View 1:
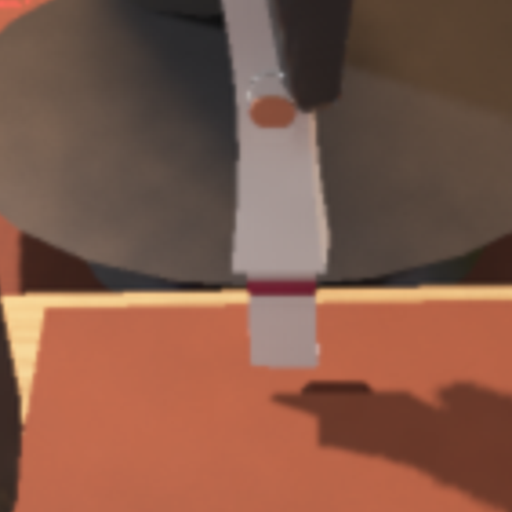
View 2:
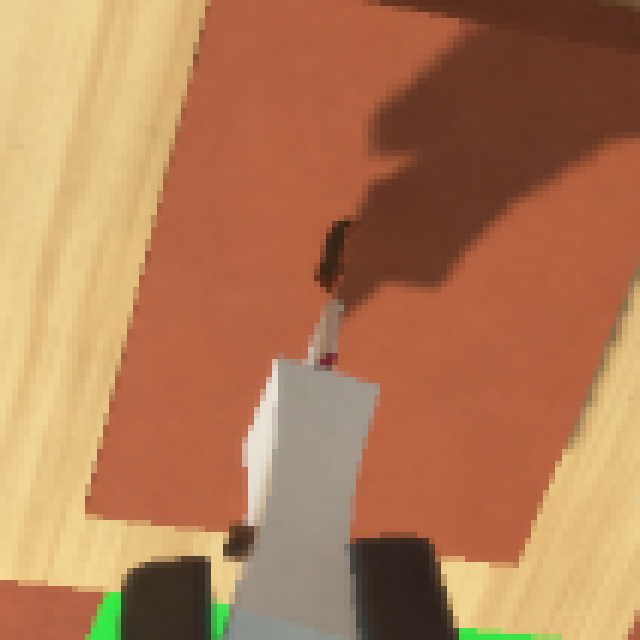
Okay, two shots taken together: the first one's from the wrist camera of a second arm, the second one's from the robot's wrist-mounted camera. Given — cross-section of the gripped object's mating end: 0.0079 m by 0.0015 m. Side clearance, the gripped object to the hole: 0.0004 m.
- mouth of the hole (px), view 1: (337, 386)
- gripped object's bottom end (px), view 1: (284, 364)
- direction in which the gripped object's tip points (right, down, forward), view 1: [0.02, 0.87, 0.49]
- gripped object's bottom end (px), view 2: (324, 327)
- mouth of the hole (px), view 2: (334, 254)
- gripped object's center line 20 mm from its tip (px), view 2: (307, 453)
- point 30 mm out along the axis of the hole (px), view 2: (364, 451)
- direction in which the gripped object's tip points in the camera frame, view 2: [-0.01, -0.54, 0.84]
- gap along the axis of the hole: 4 mm
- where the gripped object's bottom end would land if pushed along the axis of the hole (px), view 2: (321, 305)
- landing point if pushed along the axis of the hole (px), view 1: (285, 388)
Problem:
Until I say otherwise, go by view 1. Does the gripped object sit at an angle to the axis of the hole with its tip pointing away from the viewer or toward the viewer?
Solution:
toward
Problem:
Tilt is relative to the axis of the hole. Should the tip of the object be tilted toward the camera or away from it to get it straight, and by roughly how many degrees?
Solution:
Away from the camera, 9°
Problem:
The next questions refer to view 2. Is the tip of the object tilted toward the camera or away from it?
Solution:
away
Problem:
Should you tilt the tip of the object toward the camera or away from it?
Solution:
toward
